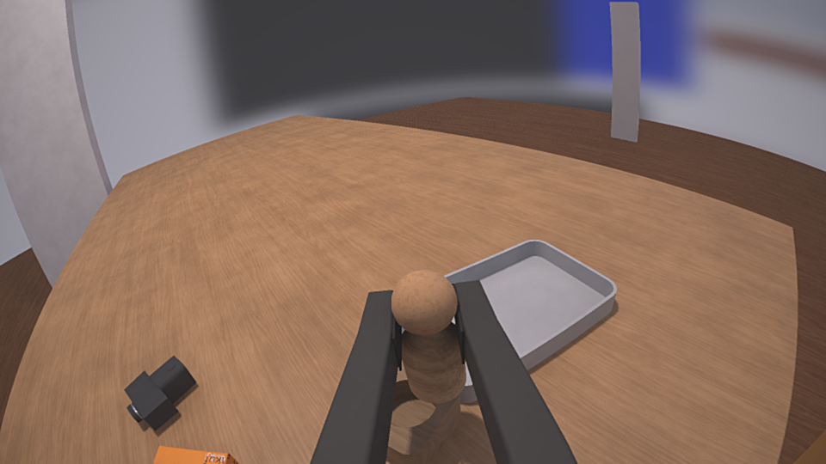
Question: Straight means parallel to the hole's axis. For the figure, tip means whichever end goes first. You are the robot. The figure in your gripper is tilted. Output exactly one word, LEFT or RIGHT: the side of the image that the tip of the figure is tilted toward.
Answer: RIGHT
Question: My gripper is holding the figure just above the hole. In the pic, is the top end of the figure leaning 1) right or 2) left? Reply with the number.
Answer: 2
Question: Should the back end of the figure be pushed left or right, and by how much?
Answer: Right, 2°
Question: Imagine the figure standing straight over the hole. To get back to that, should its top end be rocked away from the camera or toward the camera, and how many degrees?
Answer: Away from the camera, 5 degrees.
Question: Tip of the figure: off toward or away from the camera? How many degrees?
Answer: Away, 5°
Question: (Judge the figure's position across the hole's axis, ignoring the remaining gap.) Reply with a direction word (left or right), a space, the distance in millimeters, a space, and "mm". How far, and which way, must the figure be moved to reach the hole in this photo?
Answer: left 15.6 mm
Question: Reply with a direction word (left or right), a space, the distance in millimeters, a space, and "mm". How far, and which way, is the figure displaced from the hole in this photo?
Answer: right 15.6 mm
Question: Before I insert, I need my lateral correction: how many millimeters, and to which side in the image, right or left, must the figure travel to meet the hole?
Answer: 15.6 mm, left
